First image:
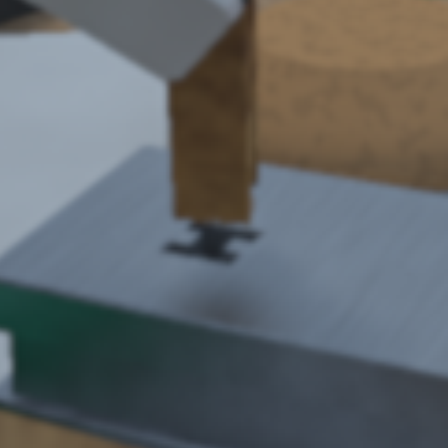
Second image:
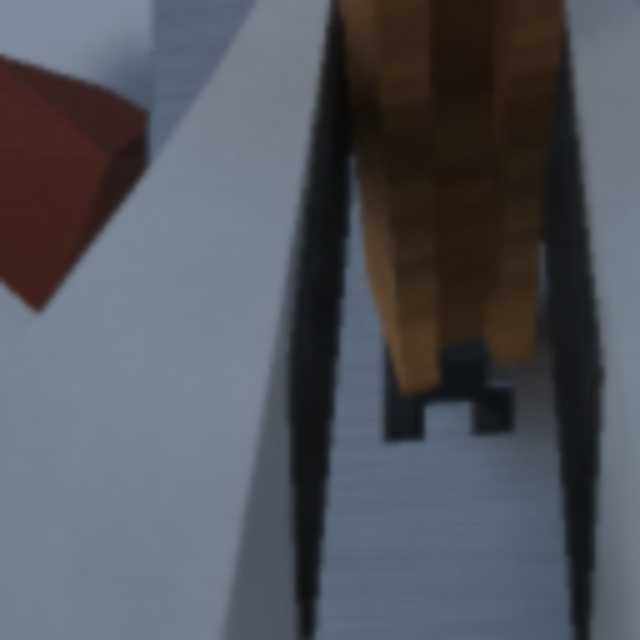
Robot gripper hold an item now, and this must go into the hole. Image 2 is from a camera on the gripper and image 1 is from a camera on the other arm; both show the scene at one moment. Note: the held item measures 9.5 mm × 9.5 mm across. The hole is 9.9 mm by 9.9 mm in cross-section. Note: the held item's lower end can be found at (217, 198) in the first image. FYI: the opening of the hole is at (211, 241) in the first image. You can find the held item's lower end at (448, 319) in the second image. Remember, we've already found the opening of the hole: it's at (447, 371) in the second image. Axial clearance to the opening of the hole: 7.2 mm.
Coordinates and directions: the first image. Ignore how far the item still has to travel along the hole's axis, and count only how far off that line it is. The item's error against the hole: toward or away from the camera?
Toward
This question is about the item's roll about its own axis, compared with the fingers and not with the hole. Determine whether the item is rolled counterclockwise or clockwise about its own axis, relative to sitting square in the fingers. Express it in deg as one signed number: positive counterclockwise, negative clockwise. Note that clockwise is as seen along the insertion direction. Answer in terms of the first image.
+17
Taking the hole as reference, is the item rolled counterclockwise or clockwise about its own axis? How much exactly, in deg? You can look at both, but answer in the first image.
counterclockwise, 17°
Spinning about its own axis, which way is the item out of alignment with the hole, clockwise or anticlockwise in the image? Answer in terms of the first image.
It's out anticlockwise.
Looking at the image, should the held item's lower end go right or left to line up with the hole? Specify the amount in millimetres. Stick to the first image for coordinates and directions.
left, 0.9 mm
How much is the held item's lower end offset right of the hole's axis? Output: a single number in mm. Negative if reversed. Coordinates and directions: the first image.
+0.9
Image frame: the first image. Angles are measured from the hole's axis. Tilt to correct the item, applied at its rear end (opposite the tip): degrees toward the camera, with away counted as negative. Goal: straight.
-19°
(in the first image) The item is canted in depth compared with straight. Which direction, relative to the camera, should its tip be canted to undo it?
Toward the camera
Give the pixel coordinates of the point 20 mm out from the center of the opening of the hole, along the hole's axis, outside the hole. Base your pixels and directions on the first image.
(208, 92)
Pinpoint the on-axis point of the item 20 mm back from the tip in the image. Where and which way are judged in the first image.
(212, 71)
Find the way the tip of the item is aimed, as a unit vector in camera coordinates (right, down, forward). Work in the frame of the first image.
[0.01, 0.81, 0.58]
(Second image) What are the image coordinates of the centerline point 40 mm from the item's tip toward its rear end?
(445, 55)
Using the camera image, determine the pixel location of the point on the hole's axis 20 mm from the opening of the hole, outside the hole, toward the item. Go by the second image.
(355, 311)
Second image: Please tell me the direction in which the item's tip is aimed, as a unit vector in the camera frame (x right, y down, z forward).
[0.01, 0.46, 0.89]
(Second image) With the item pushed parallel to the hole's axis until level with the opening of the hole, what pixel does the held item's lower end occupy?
(477, 341)
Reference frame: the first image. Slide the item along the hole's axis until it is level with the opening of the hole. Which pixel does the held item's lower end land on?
(218, 251)
